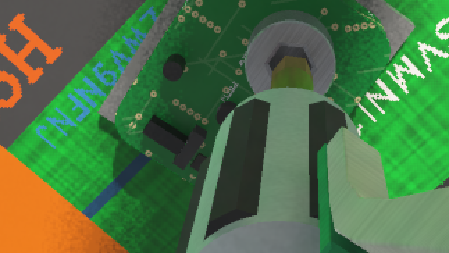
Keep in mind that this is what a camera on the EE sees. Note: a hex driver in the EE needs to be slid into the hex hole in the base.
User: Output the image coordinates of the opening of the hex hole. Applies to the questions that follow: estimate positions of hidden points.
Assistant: (290, 66)

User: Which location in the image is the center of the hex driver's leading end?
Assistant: (292, 73)

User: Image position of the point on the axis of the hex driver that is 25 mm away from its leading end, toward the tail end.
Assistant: (290, 112)

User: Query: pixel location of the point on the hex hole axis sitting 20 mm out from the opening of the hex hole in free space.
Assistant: (290, 93)

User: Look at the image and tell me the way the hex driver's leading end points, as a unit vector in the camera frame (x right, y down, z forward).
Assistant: [0.00, -0.46, 0.89]

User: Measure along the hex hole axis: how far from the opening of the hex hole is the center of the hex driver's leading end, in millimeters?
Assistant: Hard to tell when looking along the axis: probably 0 to 17 mm. A look from the side would settle it.

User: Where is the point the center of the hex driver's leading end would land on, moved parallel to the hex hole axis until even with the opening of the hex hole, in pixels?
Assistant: (292, 69)

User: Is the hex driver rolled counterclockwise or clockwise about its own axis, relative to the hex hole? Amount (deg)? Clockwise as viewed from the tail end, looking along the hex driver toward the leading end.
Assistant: Clockwise, 4°

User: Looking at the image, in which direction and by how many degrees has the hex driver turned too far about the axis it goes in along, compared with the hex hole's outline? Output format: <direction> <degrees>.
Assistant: clockwise 4

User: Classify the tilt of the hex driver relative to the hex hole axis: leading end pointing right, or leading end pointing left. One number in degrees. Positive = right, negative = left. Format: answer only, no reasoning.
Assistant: 1

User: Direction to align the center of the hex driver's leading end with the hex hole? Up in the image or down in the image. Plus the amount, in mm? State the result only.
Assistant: Up, 1 mm

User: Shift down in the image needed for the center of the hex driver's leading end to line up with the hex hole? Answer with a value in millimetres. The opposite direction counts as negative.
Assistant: -1

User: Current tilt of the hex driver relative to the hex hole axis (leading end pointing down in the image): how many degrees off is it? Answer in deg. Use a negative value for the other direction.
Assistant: -1
